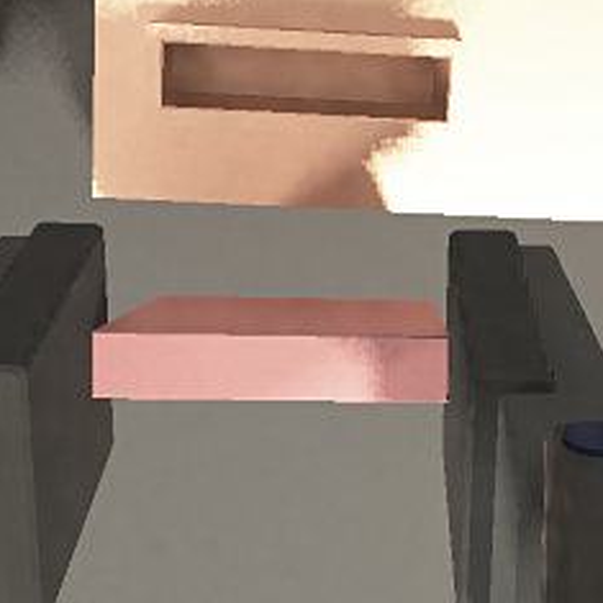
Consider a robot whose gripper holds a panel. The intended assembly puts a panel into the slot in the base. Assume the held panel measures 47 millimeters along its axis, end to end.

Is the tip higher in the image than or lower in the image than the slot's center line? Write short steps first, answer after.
Tip at (296, 322), slot at (306, 82)
Gap along the axis ≈ 3.2 mm
Pushed straight in, it lands at (296, 316)
Its miss has a component of 234.1 px down in the image
Scale that way ≈ 8.63 px/mm
Offset = 234.1 / 8.63 = 27.1 mm
=> Lower
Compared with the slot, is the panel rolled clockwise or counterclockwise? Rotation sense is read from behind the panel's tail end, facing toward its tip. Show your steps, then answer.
Across its tip, its midline runs from (161, 320) to (430, 324)
Matched to the slot, that would run from (161, 316) to (430, 329)
So it's rolled about 2° counterclockwise
=> Counterclockwise
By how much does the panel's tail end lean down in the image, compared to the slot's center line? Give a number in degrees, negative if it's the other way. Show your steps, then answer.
Tip at (296, 322)
30 mm back along its center line: (282, 348)
If it were straight, that would be at (299, 393)
The difference has a component of 44.8 px up in the image
At about 9.95 px/mm, that's 44.8 / 9.95 = 4.5 mm
Its tail end leans asin(4.5 / 30) = 9° that way, so its tip points down in the image
=> -9
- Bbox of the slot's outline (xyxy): [161, 41, 450, 121]
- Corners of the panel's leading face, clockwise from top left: (161, 295), (431, 299), (430, 349), (161, 346)
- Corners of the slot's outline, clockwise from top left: (162, 41), (450, 58), (446, 121), (161, 106)
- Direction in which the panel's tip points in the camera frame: [-0.04, -0.10, 0.99]
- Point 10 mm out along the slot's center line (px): (308, 90)
